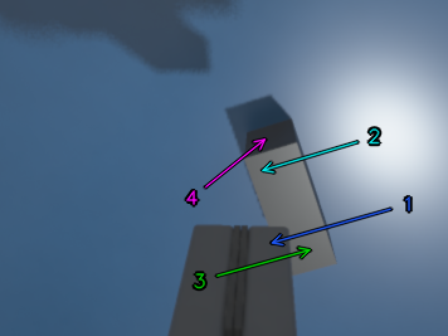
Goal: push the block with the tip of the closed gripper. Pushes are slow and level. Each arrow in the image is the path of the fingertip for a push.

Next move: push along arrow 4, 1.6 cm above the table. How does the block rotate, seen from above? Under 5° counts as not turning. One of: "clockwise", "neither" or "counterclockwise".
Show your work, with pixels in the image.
The push goes from (205, 187) to (264, 139).
In the image, it goes mostly right.
The center of mass is at (289, 194).
The push's line passes above the center of mass.
Pushing right, above the center of mass, turns it clockwise.
Answer: clockwise
